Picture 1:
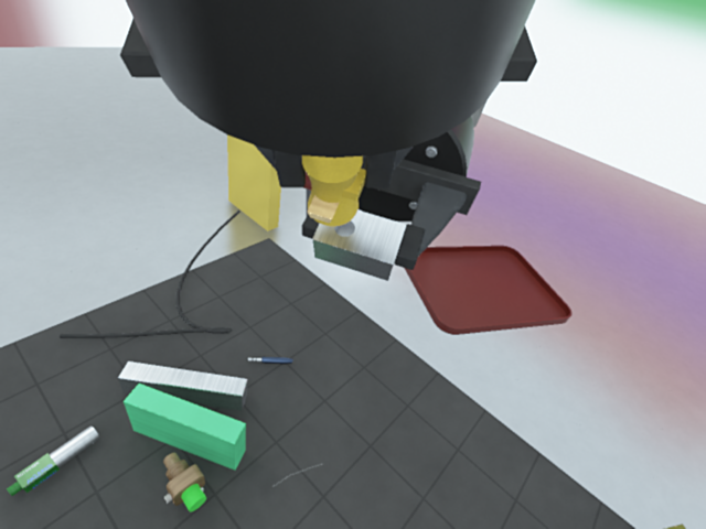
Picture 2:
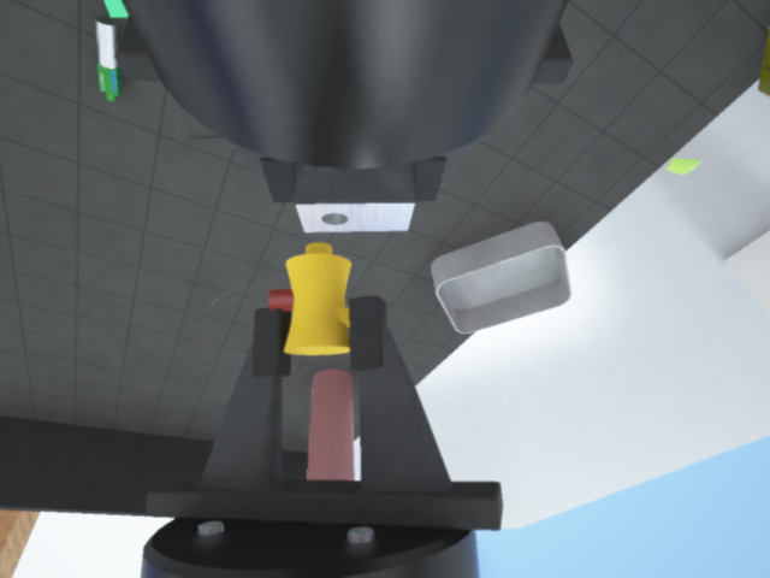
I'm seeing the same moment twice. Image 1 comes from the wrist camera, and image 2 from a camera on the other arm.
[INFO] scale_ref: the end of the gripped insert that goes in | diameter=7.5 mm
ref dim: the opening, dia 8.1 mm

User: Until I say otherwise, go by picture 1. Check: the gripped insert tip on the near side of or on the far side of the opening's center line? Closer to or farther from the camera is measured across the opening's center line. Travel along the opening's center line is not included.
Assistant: Far side
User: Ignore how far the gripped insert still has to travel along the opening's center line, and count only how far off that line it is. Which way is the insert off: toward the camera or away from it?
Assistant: Away from the camera, 1.3 mm.
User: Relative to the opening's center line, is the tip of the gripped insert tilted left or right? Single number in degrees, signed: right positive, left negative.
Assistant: 0
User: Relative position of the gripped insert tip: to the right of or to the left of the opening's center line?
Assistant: Left
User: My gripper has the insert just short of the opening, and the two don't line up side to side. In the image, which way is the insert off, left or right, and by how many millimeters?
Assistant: Left, 4.5 mm
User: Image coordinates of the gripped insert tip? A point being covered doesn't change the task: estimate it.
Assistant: x=333, y=212
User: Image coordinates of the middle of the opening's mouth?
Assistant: x=344, y=227
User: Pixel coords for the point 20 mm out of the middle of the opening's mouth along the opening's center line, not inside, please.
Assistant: x=345, y=197
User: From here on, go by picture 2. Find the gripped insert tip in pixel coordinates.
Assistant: x=319, y=247
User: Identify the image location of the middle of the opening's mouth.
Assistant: x=334, y=219
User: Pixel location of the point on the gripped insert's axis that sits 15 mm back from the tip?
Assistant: x=319, y=297
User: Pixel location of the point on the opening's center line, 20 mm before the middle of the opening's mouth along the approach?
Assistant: x=335, y=284
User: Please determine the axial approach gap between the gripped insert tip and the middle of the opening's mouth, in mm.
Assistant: 8.5
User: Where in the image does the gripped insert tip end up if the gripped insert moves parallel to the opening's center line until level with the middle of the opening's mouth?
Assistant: x=319, y=219
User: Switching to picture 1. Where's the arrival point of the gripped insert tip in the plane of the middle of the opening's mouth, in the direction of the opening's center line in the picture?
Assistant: x=333, y=224
